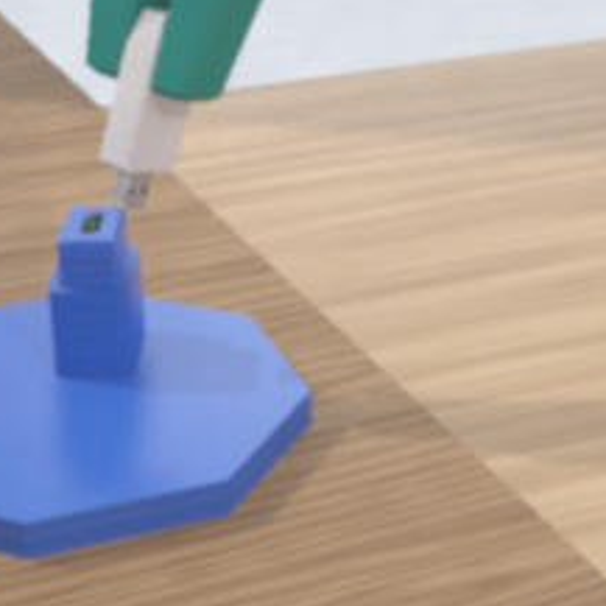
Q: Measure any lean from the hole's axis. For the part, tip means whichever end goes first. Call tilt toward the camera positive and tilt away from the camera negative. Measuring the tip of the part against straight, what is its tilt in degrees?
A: +9°

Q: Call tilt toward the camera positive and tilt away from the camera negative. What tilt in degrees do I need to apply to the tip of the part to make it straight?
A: -9°

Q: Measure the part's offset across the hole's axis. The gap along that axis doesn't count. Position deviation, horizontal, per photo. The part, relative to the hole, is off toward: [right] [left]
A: Right

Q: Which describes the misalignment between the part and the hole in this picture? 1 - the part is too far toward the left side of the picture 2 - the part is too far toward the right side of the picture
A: 2

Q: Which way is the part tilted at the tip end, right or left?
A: Left

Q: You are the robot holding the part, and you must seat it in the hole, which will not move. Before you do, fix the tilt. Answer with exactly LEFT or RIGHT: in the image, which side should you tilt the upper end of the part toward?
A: LEFT
